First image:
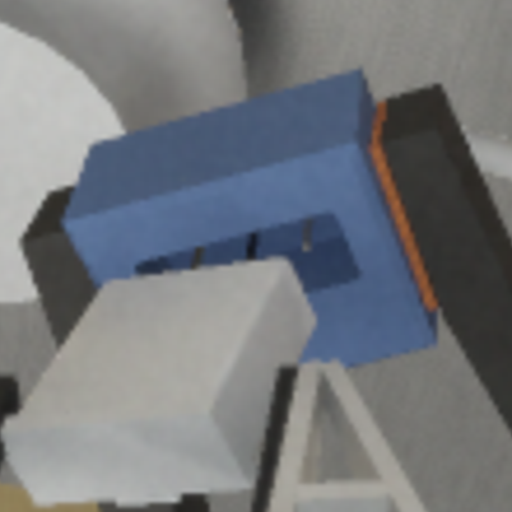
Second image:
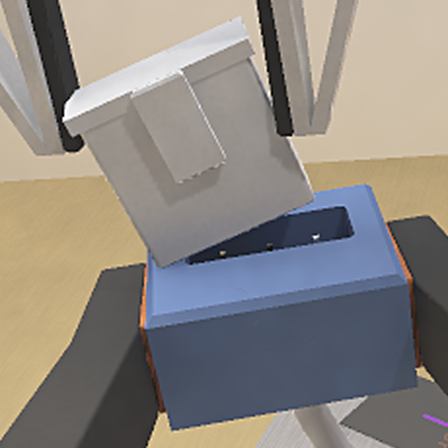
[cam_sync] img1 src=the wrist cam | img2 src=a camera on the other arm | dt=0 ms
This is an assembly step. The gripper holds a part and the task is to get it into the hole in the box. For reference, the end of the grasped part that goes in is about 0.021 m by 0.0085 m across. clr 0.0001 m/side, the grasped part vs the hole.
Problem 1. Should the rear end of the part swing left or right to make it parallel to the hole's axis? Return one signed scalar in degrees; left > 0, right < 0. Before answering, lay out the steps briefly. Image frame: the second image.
Leading end at (234, 221)
20 mm back along its center line: (161, 81)
If it were straight, that would be at (205, 69)
The difference has a component of 45.9 px left
At about 8.77 px/mm, that's 45.9 / 8.77 = 5.2 mm
Its rear end leans asin(5.2 / 20) = 15° that way, so its leading end points right
So: -15
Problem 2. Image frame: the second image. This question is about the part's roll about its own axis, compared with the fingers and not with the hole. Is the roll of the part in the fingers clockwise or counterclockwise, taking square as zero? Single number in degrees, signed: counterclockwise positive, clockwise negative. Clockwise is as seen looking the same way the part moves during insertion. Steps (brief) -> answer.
Across its leading end, its midline runs from (157, 255) to (311, 186)
Square in the fingers, that would run from (160, 242) to (311, 198)
So it's rolled about 17° counterclockwise
So: 17
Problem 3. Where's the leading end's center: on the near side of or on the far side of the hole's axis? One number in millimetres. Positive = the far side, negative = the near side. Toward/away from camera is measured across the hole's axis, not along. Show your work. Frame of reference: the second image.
The second image: leading end at (234, 221), hole at (267, 234)
The first image: leading end at (210, 301), hole at (248, 271)
Let g be the gap along the axis, d the offset away from the second image's camera, and s the offset to the right in the second image
s ≈ -3.8 mm
In the second image it looks 2.3 mm out along the axis: 0.88 g + 0.48 d + 0.01 s = 2.3
In the first image it looks 3.4 mm out along the axis: 0.59 g - 0.7 d - 0.4 s = 3.4
Solving: g = 2.8 mm, d = -0.3 mm
So: -0.3
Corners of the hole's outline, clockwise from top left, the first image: (131, 264), (334, 209), (363, 278), (165, 330)
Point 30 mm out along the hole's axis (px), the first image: (212, 483)
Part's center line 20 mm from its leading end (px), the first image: (127, 446)
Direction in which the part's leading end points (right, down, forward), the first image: [0.22, -0.56, 0.80]
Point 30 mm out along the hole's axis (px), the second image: (227, 1)
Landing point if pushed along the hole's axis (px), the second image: (237, 241)
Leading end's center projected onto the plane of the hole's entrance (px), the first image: (213, 284)
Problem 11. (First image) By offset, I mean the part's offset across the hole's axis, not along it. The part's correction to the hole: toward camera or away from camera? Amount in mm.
Toward camera, 2.2 mm.
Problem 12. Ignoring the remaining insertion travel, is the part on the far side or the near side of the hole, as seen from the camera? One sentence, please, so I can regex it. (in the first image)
It is on the far side.
